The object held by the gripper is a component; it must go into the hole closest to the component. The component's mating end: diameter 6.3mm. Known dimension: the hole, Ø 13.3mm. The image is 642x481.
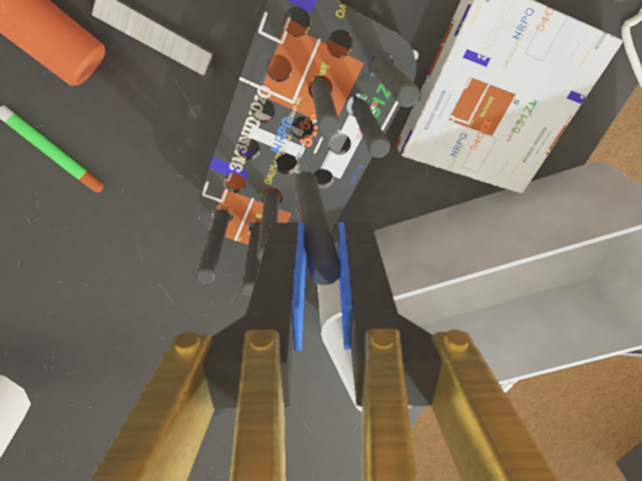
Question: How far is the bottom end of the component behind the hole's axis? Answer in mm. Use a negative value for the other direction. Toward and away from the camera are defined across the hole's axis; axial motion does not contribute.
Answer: -2.3

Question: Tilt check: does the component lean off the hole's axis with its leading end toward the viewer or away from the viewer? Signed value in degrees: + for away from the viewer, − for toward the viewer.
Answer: 0

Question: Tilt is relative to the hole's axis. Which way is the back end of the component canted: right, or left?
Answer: It's canted right.

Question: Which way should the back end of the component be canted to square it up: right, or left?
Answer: It should be canted left.
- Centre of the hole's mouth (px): (302, 128)
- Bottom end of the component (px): (298, 153)
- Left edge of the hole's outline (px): (290, 128)
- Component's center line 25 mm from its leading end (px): (304, 176)
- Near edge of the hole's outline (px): (302, 116)
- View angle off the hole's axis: 18 degrees
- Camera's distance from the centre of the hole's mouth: 23.6 cm
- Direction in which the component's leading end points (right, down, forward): [-0.14, -0.54, 0.83]
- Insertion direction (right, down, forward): [-0.06, -0.55, 0.83]
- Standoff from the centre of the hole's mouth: 43.3 mm
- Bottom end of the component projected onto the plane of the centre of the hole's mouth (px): (297, 124)
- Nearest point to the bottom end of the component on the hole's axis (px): (304, 158)
